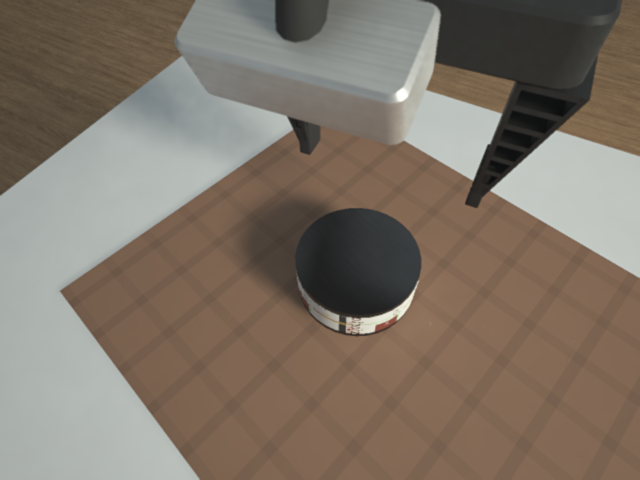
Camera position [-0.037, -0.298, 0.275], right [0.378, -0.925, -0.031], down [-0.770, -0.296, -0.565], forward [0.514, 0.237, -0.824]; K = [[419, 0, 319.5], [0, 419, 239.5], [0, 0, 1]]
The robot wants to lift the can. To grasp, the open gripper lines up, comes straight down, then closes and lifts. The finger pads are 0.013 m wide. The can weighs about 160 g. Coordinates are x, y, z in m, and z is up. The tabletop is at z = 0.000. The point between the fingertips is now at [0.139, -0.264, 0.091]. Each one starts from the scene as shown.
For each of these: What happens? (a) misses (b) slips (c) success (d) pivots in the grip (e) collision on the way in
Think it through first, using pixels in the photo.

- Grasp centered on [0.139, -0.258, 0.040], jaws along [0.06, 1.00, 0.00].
Open fingertips: [311, 198] and [439, 242]
Their height above the table: 0.040 m
Way in: clear.
Between the pads: nothing. They close 0.005 m short of it.
Answer: a

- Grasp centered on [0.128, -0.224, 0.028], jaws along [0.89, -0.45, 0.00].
Open fingertips: [269, 264] and [368, 192]
Their height above the table: 0.028 m
Way in: clear.
The fingers overlap it by 0.007 m from their tips.
They meet a corner or a slope.
That's too steep for friction to hold.
Answer: b

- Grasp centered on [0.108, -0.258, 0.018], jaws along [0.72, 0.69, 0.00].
Open fingertips: [331, 221] and [387, 330]
Their height above the table: 0.018 m
Way in: clear.
The fingers overlap it by 0.017 m from their tips.
Width at the pads: 0.084 m
Once gripped, the pads press on it head-on.
Weight: about 160 g
Center of mass: [356, 269], 0.001 m horizontally from the middle of where it's gripped
The pads can hold that.
Answer: c

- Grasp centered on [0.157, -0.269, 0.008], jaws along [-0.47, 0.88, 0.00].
Open fingertips: [329, 237] and [450, 225]
Their height above the table: 0.008 m
Way in: a finger hits the can at [320, 225].
Answer: e

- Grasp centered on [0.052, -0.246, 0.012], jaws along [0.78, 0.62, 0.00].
Open fingertips: [292, 277] and [331, 412]
Their height above the table: 0.012 m
Way in: a finger hits the can at [299, 257].
Answer: e
